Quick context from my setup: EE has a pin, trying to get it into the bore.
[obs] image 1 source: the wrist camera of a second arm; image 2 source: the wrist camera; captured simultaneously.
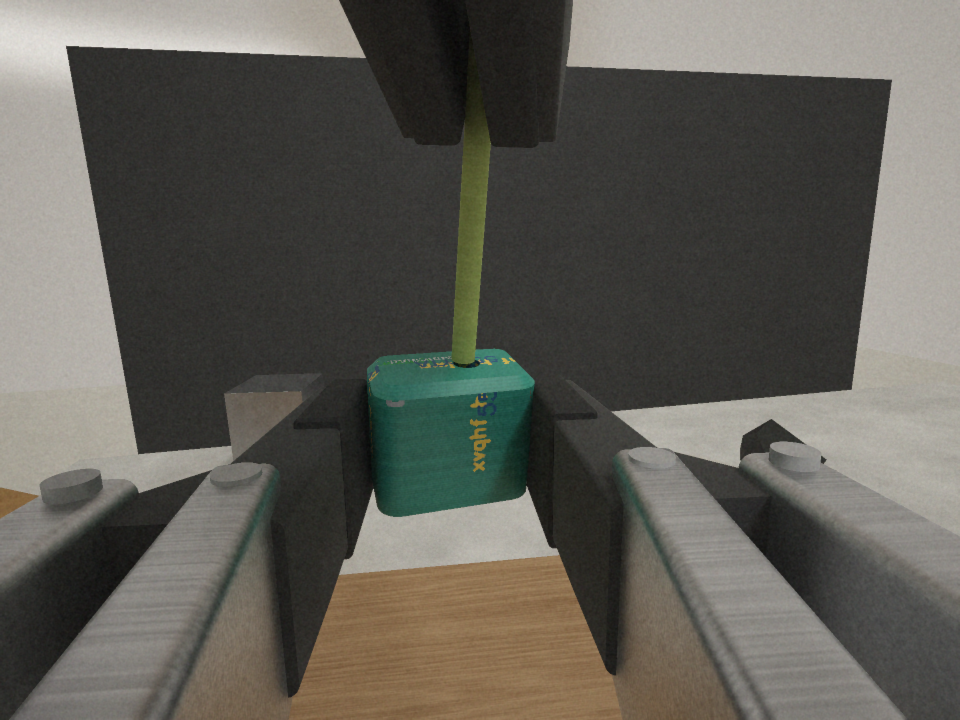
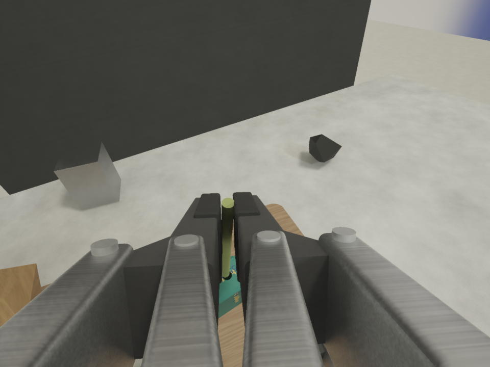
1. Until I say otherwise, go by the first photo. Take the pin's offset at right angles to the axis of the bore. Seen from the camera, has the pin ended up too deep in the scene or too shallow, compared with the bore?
Too deep
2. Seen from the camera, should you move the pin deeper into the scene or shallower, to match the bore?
Shallower
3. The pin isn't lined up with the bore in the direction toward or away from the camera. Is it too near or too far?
Too far
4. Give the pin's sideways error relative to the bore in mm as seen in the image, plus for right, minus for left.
-0.7 mm
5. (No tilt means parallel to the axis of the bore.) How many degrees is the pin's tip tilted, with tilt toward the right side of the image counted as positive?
-2.1°
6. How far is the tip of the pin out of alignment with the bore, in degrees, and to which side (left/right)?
2.1 degrees, left
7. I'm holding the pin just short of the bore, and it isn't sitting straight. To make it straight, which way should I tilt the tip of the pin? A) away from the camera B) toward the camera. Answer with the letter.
B
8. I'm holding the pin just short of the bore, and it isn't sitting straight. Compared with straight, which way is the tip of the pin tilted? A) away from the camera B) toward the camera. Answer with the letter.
A
